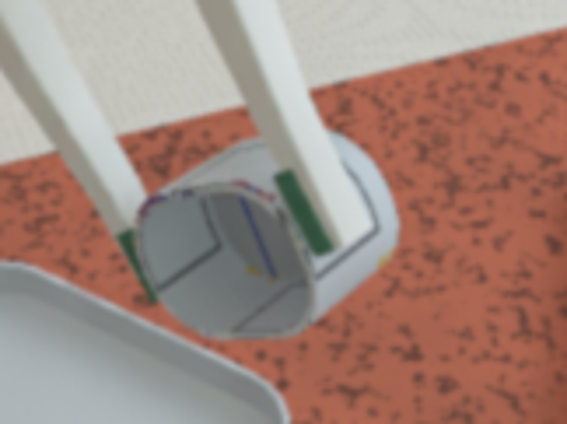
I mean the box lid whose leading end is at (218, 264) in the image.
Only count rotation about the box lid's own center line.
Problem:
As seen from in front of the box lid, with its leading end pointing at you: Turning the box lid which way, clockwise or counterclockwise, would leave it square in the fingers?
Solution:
Counterclockwise
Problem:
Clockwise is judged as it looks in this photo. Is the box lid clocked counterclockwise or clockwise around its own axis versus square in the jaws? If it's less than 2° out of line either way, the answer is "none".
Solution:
Clockwise
